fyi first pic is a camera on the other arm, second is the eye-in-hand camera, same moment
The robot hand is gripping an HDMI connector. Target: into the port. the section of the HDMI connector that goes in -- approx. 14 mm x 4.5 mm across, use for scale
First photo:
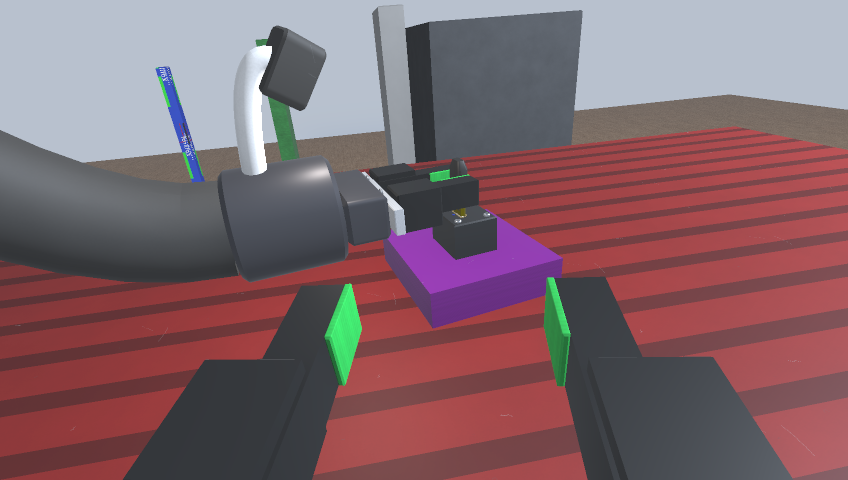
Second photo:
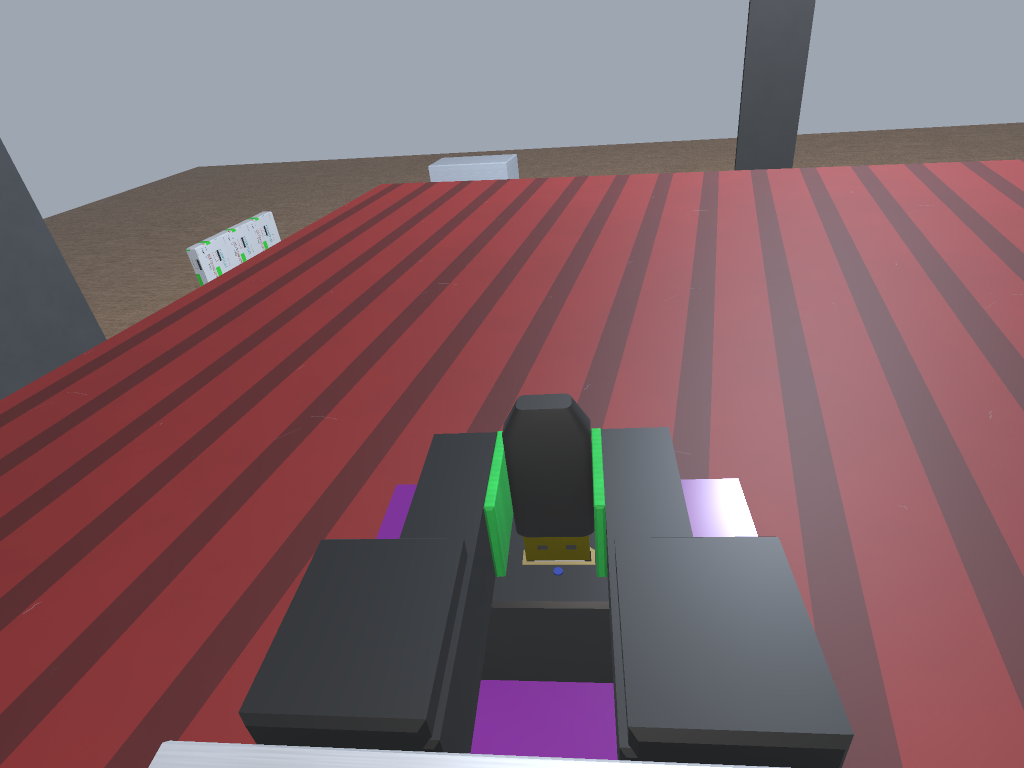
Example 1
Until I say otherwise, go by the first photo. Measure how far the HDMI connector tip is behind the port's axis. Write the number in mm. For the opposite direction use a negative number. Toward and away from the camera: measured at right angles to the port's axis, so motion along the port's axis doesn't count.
0
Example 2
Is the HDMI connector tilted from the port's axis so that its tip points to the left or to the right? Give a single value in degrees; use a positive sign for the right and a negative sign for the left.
0
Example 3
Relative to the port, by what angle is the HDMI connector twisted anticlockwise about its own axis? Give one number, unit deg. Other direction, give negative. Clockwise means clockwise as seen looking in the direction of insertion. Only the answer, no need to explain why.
0
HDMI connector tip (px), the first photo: (459, 213)
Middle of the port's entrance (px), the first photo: (459, 213)
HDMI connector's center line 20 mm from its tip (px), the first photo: (458, 187)
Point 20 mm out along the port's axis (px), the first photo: (459, 187)
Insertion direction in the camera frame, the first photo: [0.07, 0.89, 0.44]
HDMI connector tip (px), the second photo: (558, 553)
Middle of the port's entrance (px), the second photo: (558, 553)
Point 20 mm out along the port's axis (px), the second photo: (552, 485)
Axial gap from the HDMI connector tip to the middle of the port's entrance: 0 mm
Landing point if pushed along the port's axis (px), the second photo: (558, 553)
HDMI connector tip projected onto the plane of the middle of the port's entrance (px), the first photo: (459, 213)
